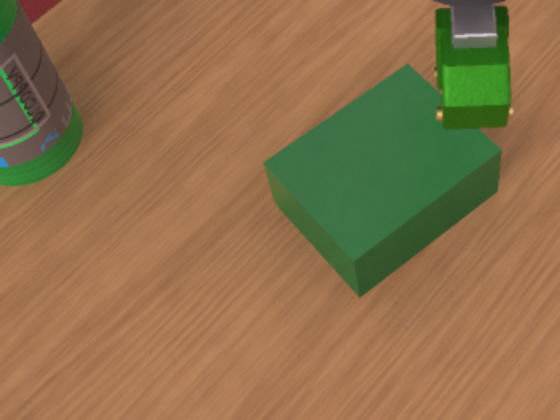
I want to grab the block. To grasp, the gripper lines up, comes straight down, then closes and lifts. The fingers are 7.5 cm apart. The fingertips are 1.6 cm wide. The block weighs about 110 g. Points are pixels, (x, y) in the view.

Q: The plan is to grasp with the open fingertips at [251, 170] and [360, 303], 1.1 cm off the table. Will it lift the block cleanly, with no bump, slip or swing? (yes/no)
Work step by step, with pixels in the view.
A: Way in: clear.
The fingers overlap it by 2.0 cm from their tips.
Width at the pads: 5.5 cm
Once gripped, the pads press on it head-on.
Weight: about 110 g
Center of mass: [384, 177], 3.5 cm horizontally from the middle of where it's gripped
The pads can hold that.
Answer: yes
